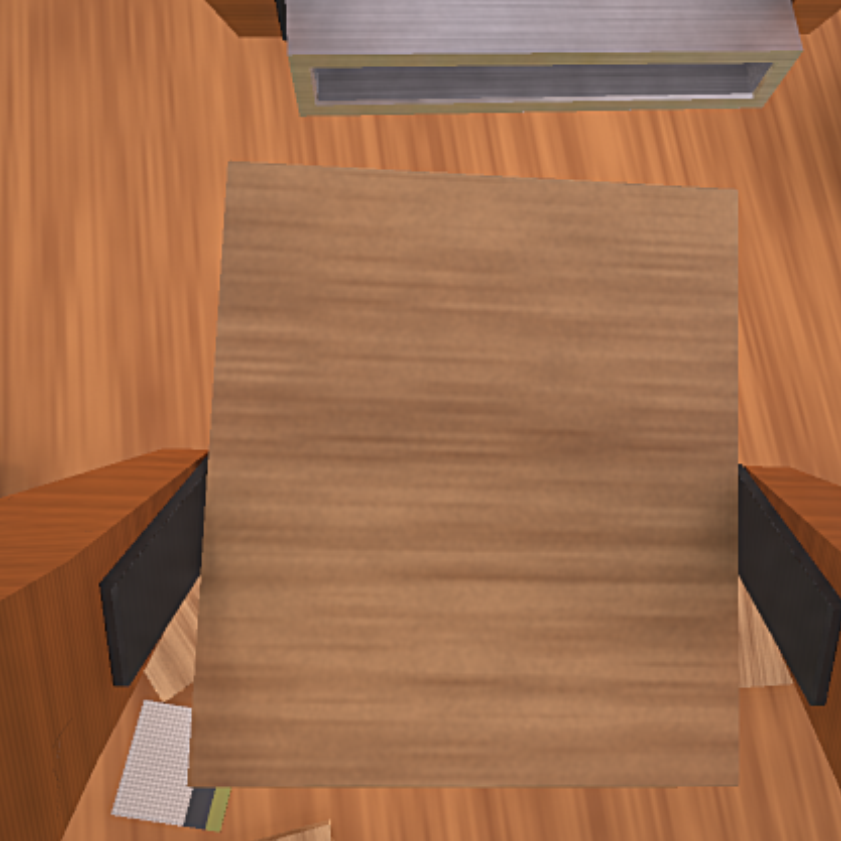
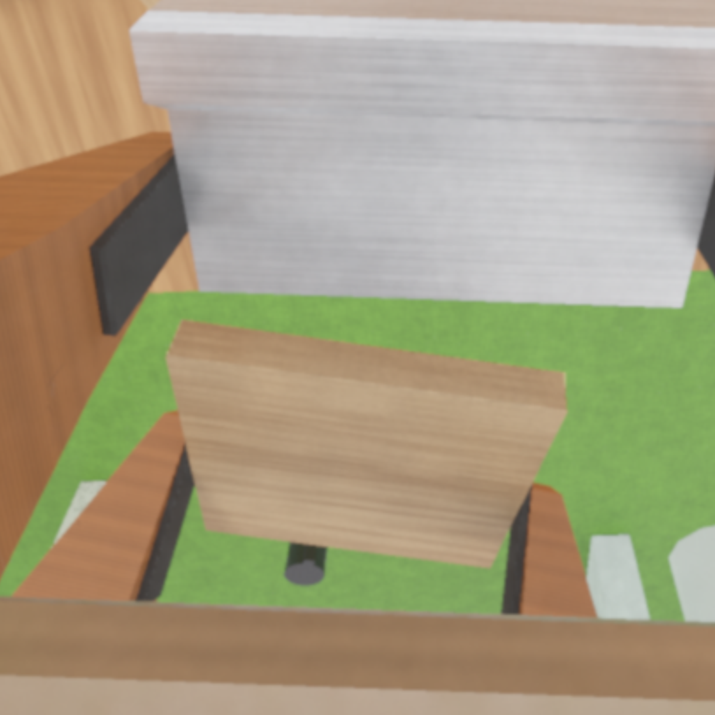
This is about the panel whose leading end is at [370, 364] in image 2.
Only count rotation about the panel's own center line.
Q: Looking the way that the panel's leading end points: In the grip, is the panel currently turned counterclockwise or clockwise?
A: Clockwise
